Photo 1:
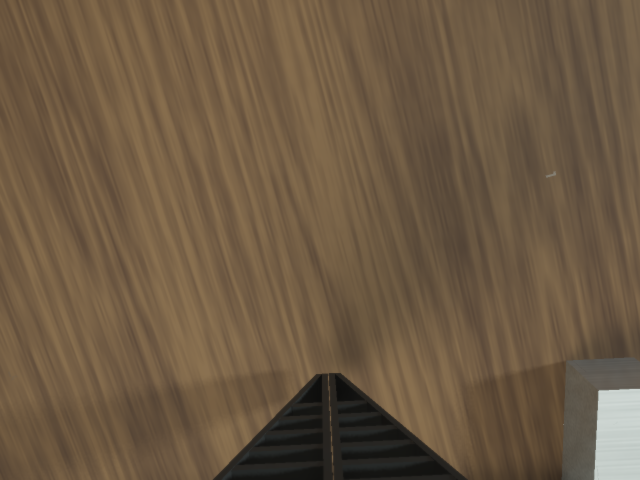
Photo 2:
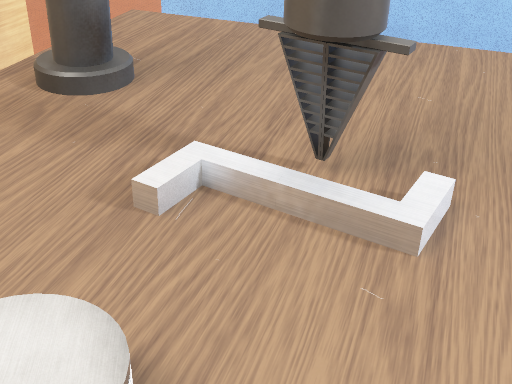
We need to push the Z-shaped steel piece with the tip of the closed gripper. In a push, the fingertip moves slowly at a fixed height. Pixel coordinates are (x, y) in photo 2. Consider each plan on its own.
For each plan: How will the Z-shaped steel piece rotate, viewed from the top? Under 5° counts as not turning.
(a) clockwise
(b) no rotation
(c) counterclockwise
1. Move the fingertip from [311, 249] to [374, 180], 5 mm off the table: c
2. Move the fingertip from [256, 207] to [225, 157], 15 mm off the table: a
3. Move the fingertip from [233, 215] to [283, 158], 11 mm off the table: a
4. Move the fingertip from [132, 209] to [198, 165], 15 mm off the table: a
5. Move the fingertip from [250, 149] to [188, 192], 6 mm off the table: c
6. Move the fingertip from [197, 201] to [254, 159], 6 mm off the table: a
